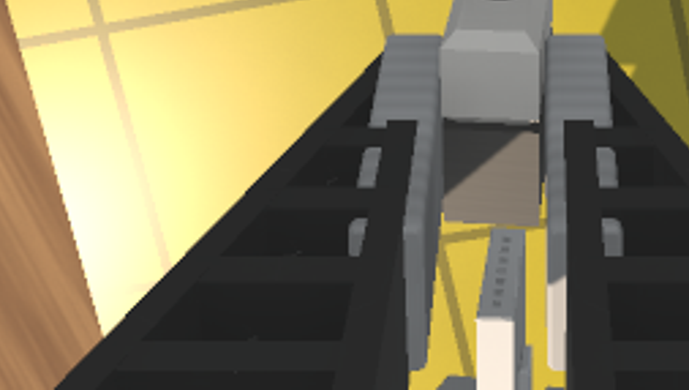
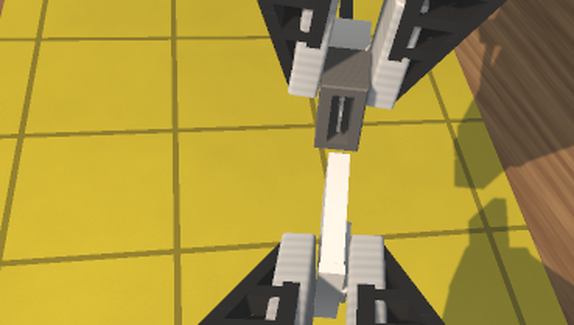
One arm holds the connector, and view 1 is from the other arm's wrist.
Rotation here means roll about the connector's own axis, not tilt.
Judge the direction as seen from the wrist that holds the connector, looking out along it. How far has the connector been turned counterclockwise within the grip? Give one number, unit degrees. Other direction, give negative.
-5.2
